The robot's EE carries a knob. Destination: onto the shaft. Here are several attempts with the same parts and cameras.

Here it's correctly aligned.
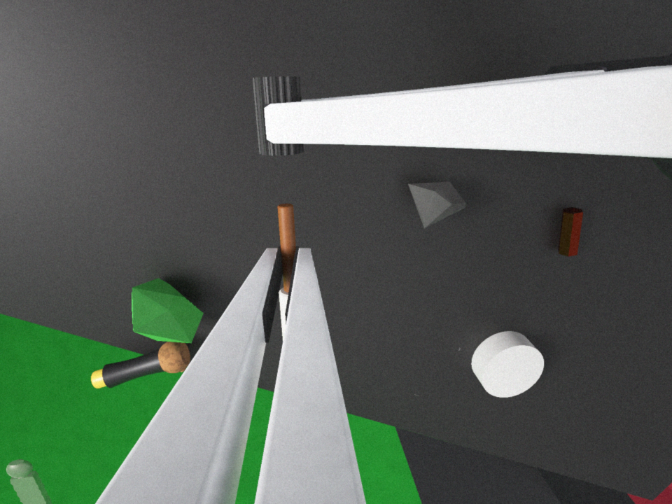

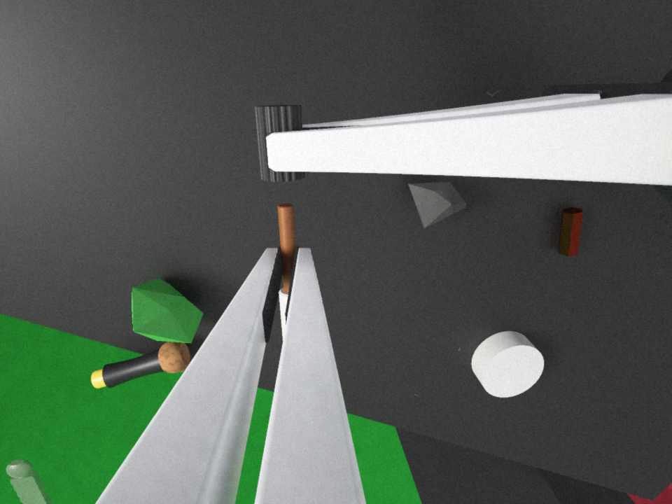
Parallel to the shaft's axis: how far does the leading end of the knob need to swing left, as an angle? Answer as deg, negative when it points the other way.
0

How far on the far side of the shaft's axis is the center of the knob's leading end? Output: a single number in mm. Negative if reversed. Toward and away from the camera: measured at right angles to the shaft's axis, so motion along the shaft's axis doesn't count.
0.0

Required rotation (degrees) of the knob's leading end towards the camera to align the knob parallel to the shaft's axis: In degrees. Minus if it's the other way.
0

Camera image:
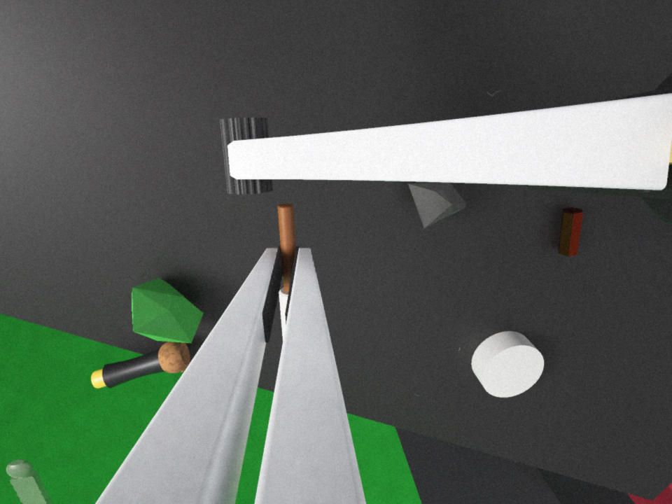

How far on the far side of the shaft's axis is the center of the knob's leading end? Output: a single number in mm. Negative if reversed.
-2.8

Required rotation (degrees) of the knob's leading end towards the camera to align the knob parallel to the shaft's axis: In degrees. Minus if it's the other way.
-6
